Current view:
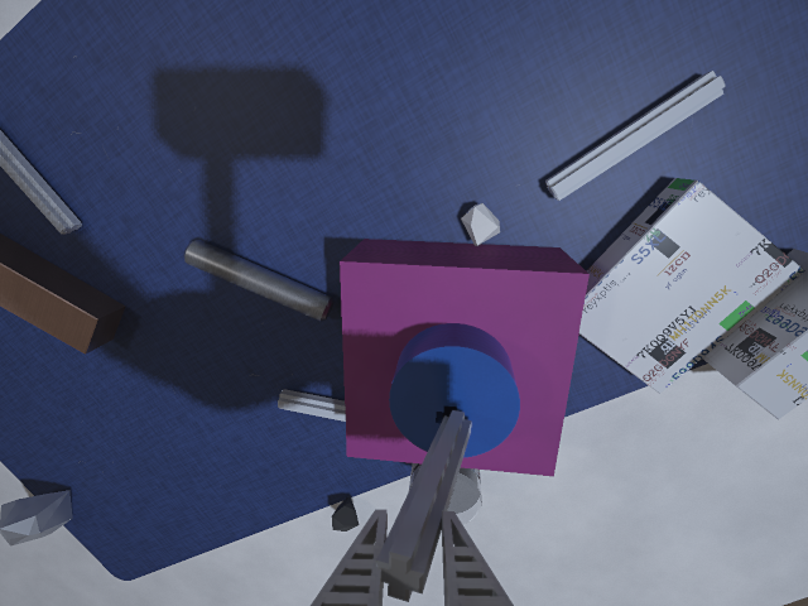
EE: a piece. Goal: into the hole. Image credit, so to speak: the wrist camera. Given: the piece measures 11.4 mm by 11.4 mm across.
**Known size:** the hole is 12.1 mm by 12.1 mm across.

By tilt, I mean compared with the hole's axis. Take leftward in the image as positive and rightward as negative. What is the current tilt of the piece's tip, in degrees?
-10°
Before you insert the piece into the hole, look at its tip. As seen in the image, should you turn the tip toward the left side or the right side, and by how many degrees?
The left side, 10 degrees
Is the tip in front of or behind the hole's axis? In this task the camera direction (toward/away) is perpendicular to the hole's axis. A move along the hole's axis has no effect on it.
behind
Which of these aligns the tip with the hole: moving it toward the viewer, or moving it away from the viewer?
toward
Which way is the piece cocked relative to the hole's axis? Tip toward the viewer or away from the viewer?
away
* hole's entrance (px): [450, 418]
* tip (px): [458, 423]
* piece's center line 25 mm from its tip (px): [446, 453]
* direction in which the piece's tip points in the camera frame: [0.28, -0.12, 0.95]
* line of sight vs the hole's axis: 36°
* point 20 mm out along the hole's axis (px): [449, 451]
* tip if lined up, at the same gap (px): [450, 420]
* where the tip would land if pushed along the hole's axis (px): [458, 421]
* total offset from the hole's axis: 3.5 mm
